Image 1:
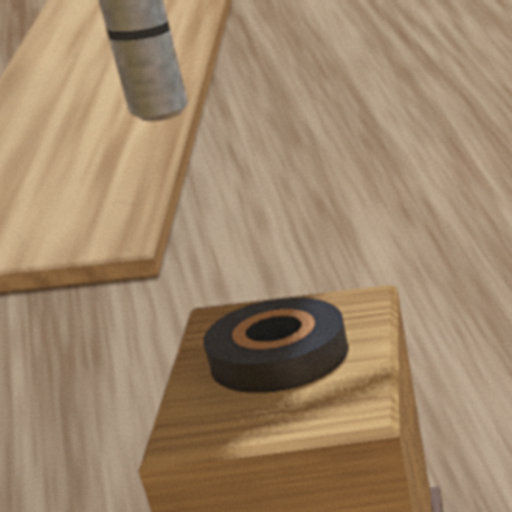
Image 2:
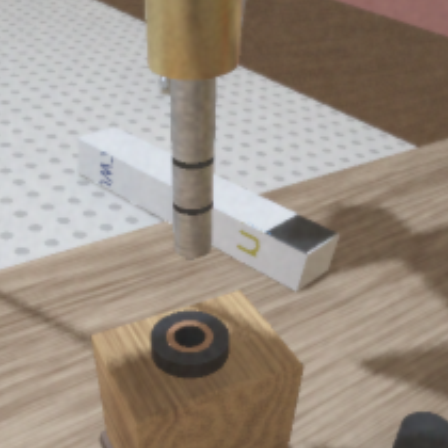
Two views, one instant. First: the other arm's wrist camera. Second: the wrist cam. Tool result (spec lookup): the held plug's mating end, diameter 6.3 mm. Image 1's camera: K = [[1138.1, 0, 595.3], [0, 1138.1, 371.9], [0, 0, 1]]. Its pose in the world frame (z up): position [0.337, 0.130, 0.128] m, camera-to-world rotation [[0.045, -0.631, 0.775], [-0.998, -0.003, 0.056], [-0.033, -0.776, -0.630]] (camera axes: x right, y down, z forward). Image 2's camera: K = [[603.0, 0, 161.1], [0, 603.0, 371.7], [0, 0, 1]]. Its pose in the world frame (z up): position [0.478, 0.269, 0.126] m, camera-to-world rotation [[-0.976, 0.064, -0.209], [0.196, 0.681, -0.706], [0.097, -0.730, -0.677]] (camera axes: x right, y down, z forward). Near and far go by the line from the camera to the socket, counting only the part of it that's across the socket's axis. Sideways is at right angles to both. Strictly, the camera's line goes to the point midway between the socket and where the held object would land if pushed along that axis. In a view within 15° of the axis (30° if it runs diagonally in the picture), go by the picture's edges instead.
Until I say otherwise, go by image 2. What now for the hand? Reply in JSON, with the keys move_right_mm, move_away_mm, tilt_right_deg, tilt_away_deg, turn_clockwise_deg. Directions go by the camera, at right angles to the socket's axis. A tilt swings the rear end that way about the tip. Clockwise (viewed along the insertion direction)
{"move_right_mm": -0.5, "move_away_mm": 7.8, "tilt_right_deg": 0, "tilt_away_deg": 0, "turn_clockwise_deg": 0}
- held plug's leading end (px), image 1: (160, 114)
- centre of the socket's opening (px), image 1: (273, 328)
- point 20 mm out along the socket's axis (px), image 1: (238, 172)
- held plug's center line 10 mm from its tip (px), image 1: (137, 23)
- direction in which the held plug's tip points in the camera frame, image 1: [0.06, 0.86, 0.51]
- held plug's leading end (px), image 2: (192, 252)
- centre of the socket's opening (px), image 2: (189, 336)
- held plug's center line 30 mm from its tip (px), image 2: (193, 62)
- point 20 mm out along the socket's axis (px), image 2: (189, 256)
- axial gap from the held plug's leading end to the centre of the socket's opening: 26.6 mm
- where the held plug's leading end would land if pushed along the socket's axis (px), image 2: (192, 363)
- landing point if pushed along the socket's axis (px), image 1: (215, 325)
